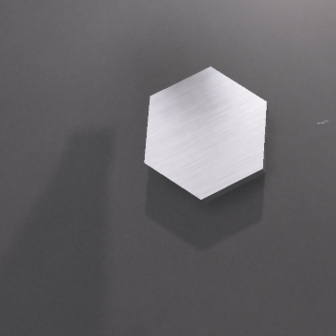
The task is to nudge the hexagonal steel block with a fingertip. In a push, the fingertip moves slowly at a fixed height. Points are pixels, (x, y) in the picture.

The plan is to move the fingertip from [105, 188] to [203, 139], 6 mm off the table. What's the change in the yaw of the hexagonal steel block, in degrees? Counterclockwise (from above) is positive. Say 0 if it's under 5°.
0
